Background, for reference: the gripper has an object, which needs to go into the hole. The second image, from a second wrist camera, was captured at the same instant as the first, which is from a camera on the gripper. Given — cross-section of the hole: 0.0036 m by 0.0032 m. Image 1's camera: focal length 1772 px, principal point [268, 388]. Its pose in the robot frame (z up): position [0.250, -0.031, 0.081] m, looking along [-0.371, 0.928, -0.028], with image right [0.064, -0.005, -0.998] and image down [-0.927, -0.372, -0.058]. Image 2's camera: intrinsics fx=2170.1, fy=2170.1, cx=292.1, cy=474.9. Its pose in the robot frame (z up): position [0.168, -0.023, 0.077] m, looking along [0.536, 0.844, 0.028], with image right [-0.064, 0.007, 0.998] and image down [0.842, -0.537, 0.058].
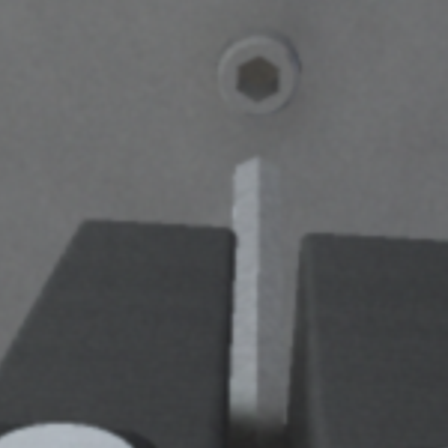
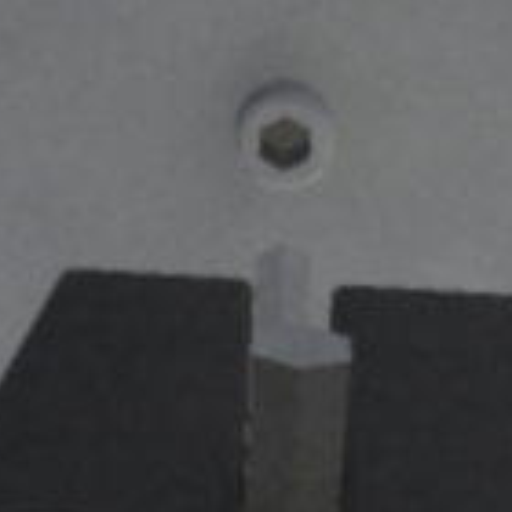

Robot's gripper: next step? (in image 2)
It's lined up and straight, so slide it straight in.
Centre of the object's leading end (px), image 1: [256, 179]
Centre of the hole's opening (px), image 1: [258, 79]
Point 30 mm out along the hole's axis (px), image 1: [254, 231]
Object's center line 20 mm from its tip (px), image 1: [255, 309]
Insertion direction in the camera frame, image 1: [0.00, -0.46, 0.89]
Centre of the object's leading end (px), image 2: [282, 268]
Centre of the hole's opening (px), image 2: [284, 144]
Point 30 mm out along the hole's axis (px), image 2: [282, 339]
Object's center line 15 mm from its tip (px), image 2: [279, 387]
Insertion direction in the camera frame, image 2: [0.00, -0.46, 0.89]
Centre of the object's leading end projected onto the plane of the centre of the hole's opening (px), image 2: [284, 142]
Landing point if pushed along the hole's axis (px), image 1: [258, 80]
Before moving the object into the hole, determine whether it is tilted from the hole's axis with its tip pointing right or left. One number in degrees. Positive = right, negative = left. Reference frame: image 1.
0
